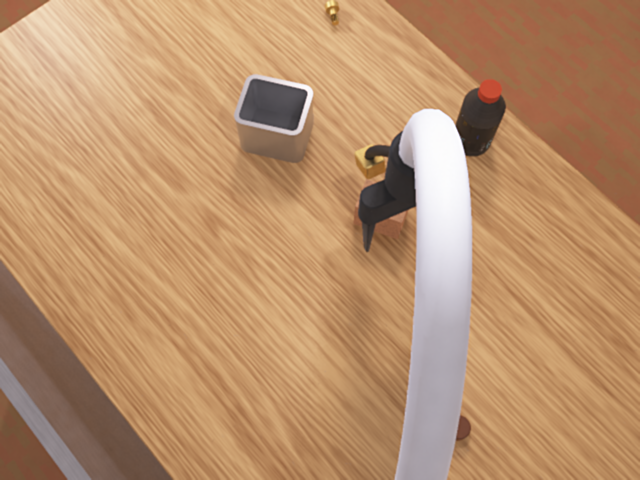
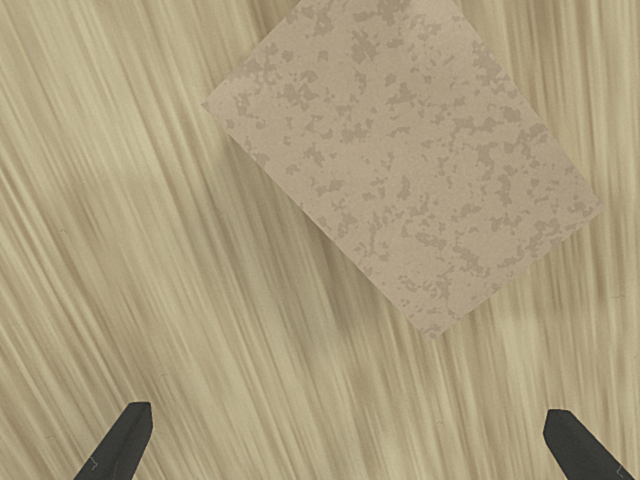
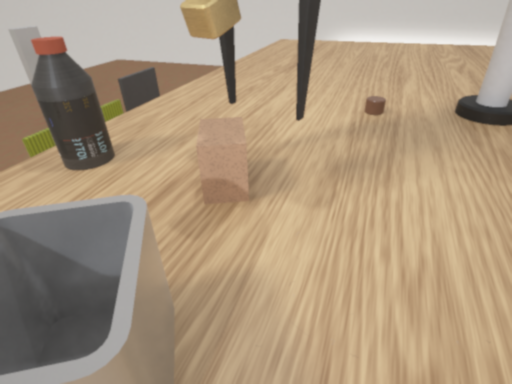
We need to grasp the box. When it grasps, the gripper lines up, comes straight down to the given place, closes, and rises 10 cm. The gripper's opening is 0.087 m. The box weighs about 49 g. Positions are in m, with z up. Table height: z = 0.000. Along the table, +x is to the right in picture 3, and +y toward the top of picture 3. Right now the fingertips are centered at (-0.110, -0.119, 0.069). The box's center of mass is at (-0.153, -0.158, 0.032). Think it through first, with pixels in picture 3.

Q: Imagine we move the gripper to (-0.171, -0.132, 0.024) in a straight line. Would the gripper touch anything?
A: Path of the gripper's tip: (263, 110) to (210, 155)
Height above the table: 0.069 m to 0.024 m
After 0.065 m, a finger hits the box at (240, 94).
Answer: Yes
